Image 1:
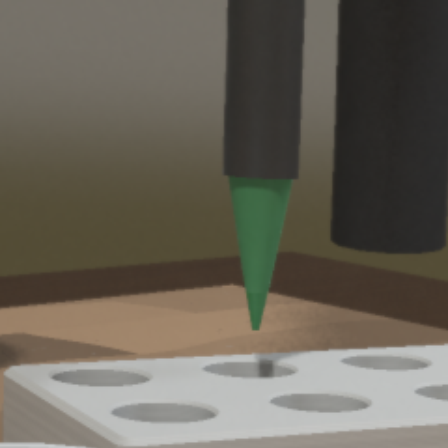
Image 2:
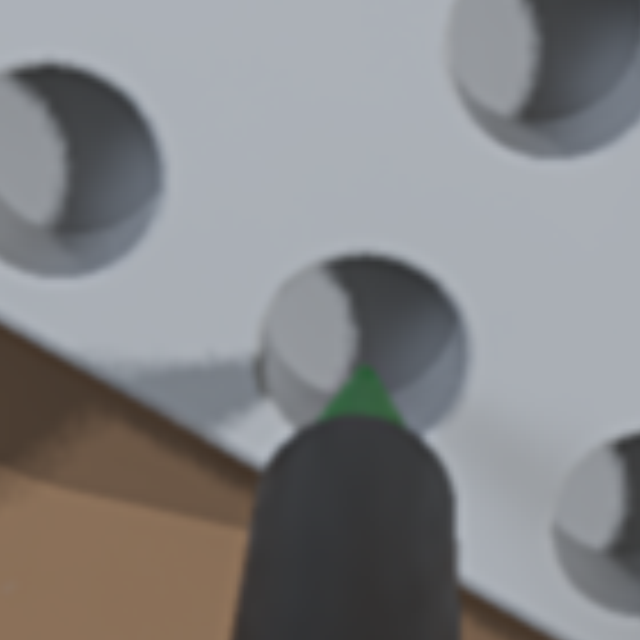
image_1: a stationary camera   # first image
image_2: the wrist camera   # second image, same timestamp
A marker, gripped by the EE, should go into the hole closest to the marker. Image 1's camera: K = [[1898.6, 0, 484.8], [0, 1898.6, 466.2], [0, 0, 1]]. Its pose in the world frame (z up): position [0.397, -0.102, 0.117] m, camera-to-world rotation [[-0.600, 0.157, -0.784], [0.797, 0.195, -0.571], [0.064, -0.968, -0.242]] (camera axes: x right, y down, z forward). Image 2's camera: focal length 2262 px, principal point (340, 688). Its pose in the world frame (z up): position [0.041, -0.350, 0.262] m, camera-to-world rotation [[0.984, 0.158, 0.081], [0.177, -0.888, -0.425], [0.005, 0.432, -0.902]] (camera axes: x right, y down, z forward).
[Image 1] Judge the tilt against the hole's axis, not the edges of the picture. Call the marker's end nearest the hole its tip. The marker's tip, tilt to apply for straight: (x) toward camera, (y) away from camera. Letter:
y

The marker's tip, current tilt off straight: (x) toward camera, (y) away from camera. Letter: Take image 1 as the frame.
x

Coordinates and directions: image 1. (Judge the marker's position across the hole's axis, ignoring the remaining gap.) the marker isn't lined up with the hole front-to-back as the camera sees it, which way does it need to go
back, away from the camera

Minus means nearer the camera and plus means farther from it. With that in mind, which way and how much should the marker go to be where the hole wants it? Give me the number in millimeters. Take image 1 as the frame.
+1 mm
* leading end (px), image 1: (255, 329)
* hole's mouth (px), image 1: (248, 367)
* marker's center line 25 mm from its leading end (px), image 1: (258, 228)
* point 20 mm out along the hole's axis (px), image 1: (251, 288)
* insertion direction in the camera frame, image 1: [-0.06, 0.97, 0.24]
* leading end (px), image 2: (364, 372)
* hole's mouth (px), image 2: (363, 359)
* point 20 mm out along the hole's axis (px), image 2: (366, 418)
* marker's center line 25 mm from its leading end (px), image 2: (359, 459)
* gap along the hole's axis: 10 mm
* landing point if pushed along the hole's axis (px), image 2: (363, 345)
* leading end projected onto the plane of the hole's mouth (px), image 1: (254, 368)

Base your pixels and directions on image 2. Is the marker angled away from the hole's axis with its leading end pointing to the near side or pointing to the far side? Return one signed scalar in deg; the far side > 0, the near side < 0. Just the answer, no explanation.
-1.4
